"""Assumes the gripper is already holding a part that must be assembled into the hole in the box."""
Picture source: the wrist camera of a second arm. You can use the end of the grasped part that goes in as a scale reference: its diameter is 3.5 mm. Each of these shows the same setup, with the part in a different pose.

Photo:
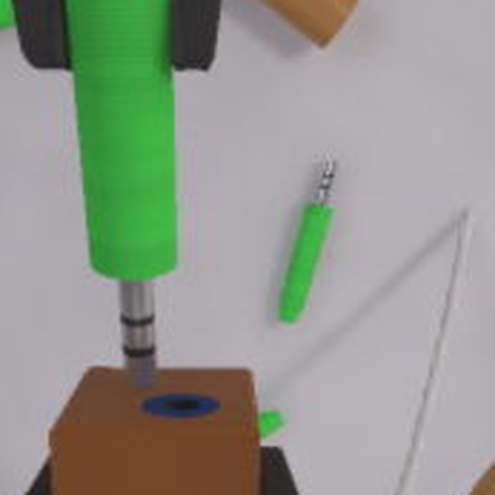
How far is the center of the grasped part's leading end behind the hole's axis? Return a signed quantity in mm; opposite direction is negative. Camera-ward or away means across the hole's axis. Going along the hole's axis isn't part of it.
5
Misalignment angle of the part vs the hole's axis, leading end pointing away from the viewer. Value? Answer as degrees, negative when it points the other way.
16
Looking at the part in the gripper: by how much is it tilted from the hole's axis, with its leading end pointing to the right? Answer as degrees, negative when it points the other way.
1
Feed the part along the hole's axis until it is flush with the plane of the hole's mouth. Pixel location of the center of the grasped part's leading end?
[141, 392]
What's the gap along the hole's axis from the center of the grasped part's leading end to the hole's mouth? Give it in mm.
1 mm

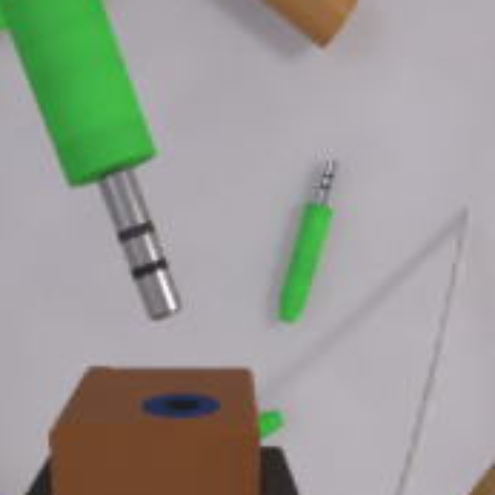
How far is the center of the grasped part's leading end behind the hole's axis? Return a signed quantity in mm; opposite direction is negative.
-3
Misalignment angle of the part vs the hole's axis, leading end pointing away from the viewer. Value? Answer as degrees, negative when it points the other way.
-8
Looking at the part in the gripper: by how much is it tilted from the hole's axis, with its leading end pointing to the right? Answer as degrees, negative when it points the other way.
20
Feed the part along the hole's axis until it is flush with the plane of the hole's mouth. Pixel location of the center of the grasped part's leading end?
[169, 414]
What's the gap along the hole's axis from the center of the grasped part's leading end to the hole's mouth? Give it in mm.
10 mm

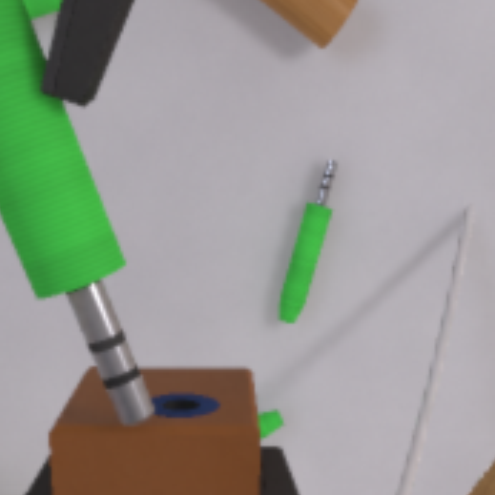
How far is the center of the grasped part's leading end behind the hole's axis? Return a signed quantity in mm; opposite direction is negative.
-6
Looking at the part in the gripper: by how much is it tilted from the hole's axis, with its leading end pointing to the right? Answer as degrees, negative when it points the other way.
20
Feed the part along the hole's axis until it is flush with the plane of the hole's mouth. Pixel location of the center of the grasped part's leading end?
[139, 426]
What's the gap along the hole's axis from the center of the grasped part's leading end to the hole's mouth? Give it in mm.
1 mm

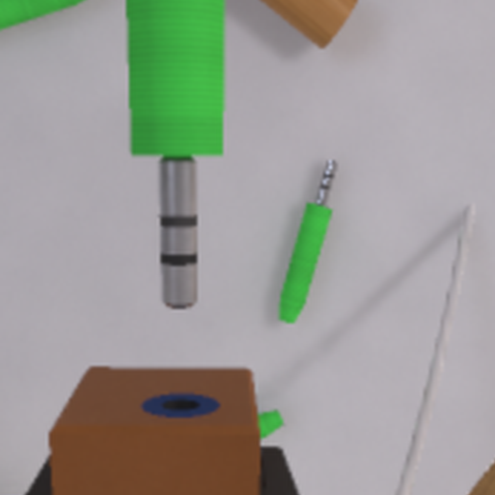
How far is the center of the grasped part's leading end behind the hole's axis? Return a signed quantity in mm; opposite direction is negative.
0
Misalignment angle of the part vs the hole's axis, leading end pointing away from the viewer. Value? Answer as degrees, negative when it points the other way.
0
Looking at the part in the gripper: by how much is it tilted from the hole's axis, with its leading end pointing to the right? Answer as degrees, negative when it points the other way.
0
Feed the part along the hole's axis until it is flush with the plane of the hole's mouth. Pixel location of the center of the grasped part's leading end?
[180, 405]
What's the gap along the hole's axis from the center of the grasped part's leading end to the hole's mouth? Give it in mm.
10 mm

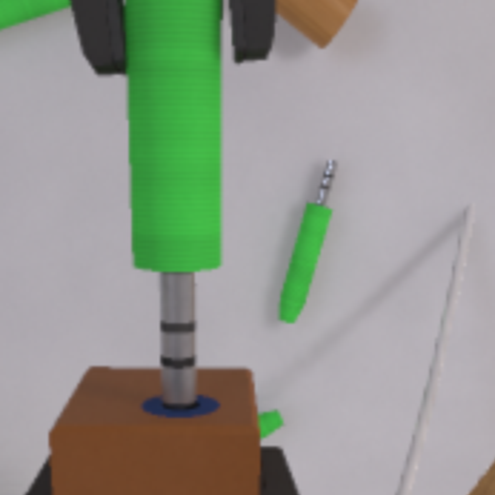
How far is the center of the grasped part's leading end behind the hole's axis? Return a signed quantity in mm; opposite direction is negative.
0
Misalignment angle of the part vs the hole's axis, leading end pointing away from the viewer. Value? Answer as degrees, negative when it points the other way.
0
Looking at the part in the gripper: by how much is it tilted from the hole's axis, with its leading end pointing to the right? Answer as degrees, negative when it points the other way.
0
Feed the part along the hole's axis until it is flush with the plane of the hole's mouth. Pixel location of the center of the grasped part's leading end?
[178, 405]
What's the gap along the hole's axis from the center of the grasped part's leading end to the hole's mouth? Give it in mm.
0 mm
